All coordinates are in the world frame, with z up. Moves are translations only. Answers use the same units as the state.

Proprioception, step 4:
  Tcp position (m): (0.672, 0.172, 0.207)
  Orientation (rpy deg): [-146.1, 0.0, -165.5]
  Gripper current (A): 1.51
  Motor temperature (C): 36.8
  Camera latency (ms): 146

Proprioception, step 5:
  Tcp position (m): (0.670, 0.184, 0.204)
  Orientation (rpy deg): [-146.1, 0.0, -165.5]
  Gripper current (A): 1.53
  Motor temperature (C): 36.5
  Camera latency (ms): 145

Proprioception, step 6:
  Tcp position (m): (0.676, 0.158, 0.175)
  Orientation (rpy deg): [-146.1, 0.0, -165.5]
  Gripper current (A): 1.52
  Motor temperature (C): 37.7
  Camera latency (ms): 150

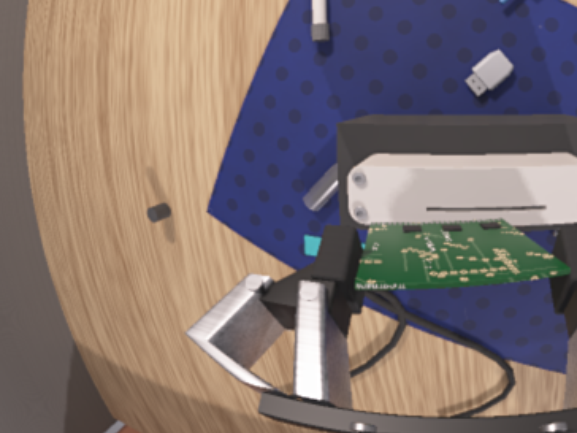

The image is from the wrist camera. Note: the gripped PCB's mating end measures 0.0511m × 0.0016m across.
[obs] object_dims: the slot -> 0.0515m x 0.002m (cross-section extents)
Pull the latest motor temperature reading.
37.7 C
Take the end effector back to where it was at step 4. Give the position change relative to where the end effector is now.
(-0.004, 0.014, 0.032)
